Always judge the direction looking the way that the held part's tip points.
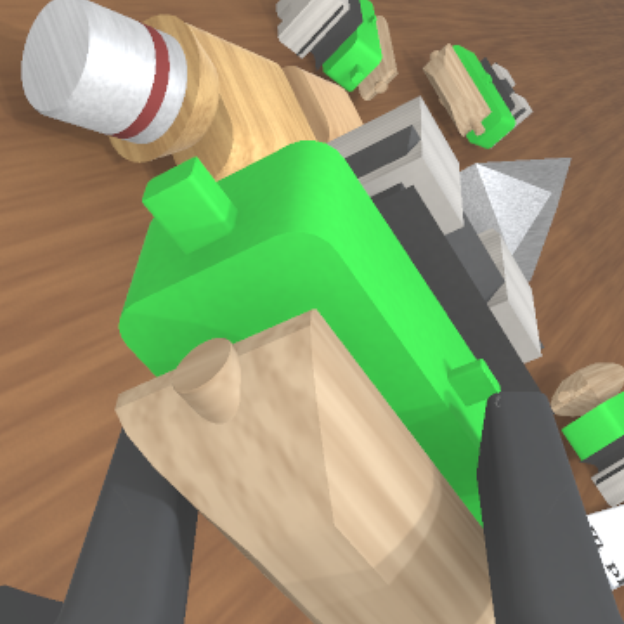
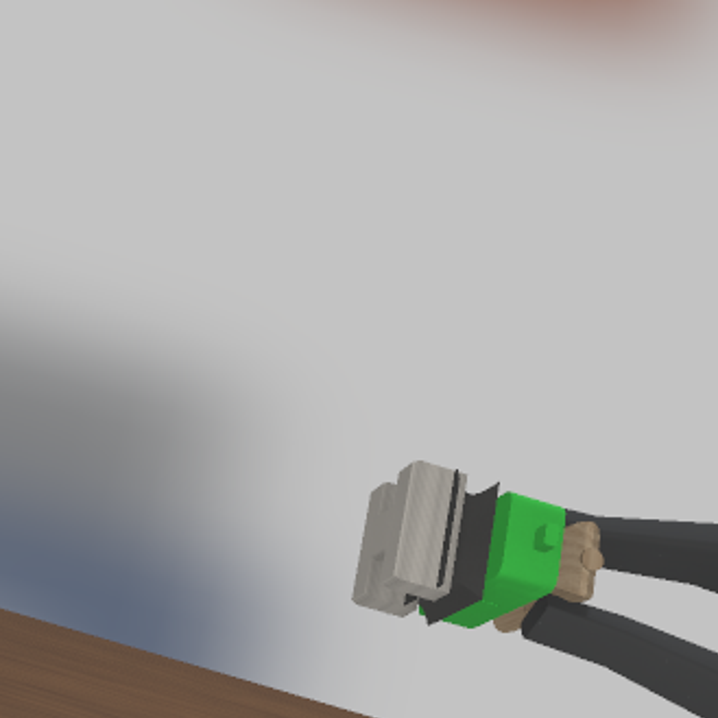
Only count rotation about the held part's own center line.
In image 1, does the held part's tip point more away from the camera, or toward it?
Away

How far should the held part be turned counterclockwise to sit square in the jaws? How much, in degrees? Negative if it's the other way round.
-31
